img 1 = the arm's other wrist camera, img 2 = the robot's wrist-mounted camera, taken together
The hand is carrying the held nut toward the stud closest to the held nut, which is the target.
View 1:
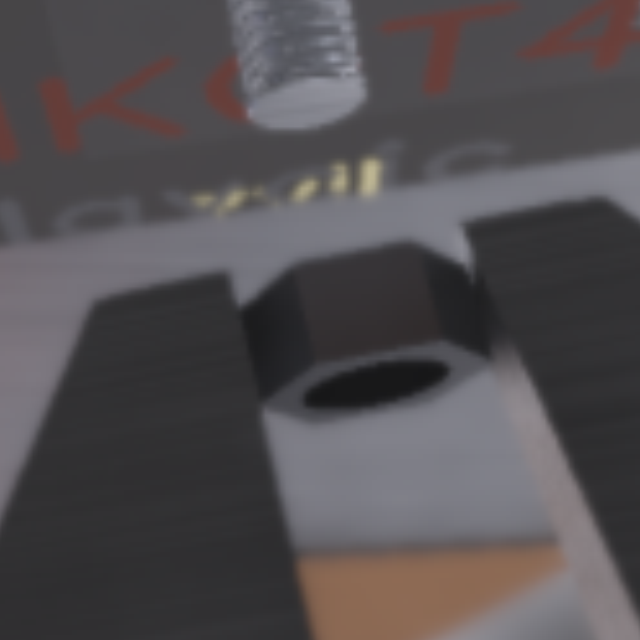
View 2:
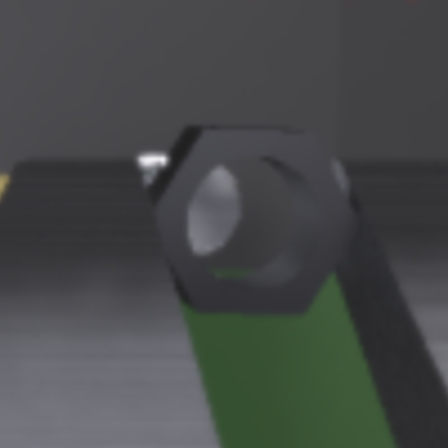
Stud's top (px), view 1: (307, 106)
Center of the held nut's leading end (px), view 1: (349, 284)
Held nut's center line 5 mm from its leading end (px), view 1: (374, 383)
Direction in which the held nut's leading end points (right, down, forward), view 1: [-0.13, -0.90, 0.41]
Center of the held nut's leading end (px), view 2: (231, 214)
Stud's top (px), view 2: (195, 207)
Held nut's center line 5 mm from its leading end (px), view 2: (254, 222)
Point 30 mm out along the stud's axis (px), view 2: (381, 242)
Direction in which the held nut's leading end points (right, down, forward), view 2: [0.00, -0.04, 1.00]
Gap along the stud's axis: 9.4 mm
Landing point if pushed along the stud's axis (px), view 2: (187, 205)
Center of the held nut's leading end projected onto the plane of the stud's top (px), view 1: (316, 105)
